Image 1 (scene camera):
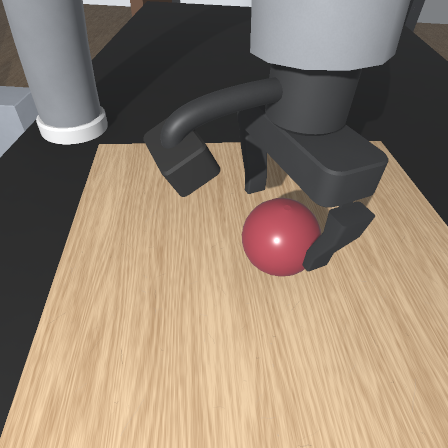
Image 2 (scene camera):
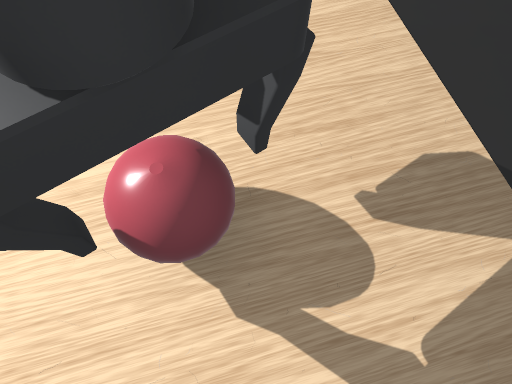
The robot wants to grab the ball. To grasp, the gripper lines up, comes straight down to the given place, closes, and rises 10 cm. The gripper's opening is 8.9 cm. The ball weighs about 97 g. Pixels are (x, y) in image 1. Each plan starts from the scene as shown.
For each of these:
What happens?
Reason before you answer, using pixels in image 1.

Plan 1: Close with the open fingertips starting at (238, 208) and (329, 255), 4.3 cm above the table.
Way in: clear.
The fingers overlap it by 2.5 cm from their tips.
Width at the pads: 6.5 cm
Once gripped, the pads press on it about 10° from head-on.
Weight: about 97 g
Center of mass: (280, 237), 0.2 cm horizontally from the middle of where it's gripped
The pads can hold that.
Answer: It's held firmly, and lifts cleanly.

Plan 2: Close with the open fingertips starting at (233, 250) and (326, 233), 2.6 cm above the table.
Way in: clear.
The fingers overlap it by 4.2 cm from their tips.
Width at the pads: 6.7 cm
Once gripped, the pads press on it head-on.
Weight: about 97 g
Center of mass: (280, 237), 0.1 cm horizontally from the middle of where it's gripped
The pads can hold that.
Answer: It's held firmly, and lifts cleanly.
